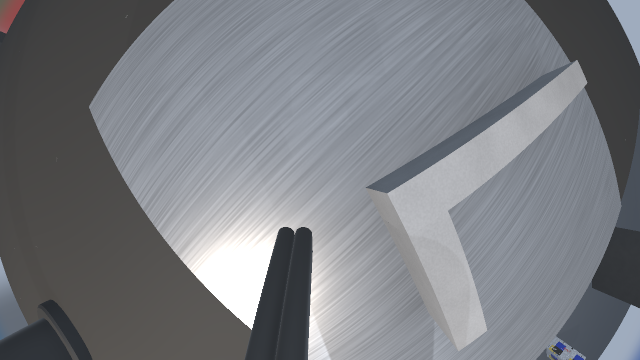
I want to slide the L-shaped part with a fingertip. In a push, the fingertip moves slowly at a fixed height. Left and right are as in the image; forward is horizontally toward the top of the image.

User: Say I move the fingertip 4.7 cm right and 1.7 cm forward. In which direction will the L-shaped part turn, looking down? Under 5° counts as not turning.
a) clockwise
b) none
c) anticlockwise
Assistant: b

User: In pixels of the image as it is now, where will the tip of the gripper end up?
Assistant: (418, 195)
